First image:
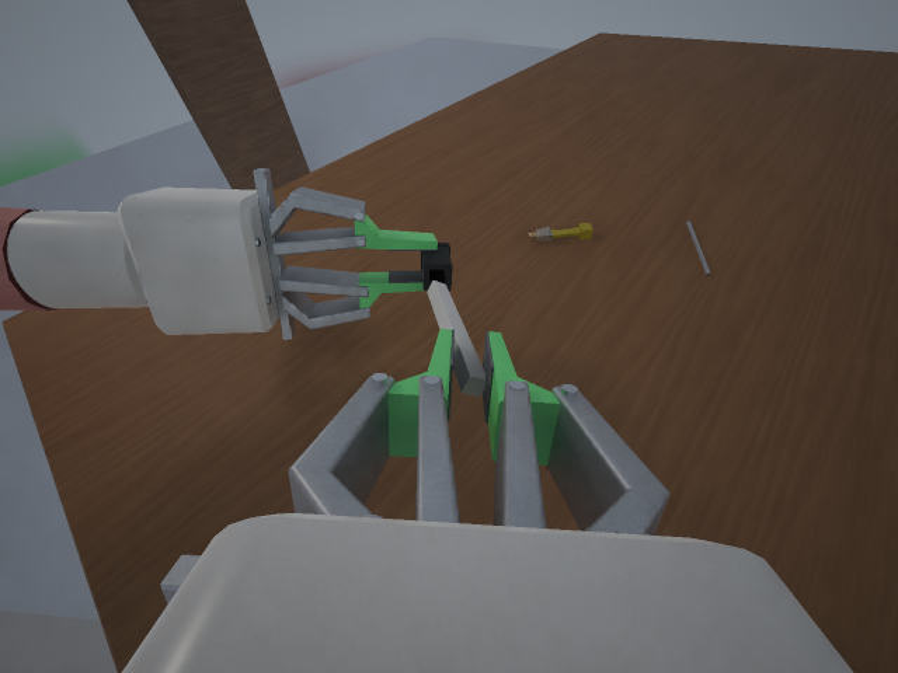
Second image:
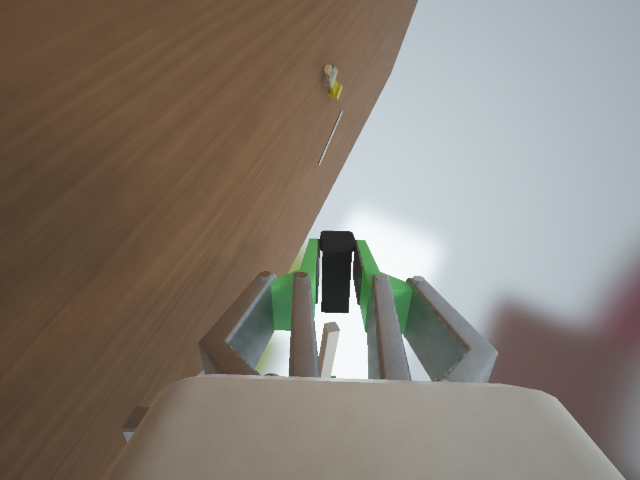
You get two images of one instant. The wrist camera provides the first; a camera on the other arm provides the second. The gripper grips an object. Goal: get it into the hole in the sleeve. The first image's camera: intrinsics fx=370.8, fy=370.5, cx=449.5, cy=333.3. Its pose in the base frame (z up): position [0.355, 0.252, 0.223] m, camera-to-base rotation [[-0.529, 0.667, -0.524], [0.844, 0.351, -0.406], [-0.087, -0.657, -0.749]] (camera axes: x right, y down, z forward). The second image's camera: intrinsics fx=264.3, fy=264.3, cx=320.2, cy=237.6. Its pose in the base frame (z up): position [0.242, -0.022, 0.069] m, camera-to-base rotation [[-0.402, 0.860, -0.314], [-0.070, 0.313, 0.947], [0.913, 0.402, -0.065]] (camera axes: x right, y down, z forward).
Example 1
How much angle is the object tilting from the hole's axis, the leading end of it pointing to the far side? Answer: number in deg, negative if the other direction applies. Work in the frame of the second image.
-8.2
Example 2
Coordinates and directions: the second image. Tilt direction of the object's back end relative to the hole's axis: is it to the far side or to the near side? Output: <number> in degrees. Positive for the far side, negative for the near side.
8.2
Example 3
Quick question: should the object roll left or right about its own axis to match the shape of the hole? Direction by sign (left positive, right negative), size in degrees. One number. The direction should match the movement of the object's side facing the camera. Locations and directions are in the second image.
22.8
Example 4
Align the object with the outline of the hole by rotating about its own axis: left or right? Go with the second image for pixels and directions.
left
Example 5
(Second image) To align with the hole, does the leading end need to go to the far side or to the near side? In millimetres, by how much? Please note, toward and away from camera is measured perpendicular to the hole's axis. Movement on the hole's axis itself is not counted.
far side, 1 mm
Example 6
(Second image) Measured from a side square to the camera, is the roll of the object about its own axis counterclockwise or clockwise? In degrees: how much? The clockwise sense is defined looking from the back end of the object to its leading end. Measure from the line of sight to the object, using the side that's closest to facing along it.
Can't tell exactly from this view: somewhere between 51.0° clockwise and 18.0° clockwise. I'd look again from closer, or from another side.
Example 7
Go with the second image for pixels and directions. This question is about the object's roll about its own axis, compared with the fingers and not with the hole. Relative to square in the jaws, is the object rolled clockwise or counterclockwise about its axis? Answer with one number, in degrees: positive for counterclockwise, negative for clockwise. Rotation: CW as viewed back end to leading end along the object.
-24.1
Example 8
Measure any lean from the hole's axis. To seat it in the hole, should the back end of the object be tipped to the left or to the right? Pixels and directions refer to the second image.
right
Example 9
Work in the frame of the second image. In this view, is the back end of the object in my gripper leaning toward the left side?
Yes
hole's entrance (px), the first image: [437, 277]
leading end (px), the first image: [436, 288]
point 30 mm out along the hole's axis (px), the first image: [439, 297]
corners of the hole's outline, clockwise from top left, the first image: [429, 269], [446, 270], [445, 285], [429, 285]
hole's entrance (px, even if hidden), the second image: [334, 305]
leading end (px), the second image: [332, 326]
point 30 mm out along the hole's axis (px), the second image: [333, 345]
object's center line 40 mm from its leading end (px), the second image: [324, 369]
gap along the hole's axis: 15 mm
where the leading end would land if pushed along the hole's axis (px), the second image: [332, 306]
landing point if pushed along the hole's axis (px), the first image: [435, 279]
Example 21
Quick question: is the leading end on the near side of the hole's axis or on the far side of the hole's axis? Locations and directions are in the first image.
far side
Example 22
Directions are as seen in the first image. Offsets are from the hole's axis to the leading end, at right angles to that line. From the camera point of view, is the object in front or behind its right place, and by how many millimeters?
Behind, 1 mm
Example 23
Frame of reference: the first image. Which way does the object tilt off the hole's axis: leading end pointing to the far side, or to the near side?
near side
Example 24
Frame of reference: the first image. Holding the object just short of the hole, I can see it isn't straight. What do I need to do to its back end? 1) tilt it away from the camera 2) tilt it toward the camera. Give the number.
2
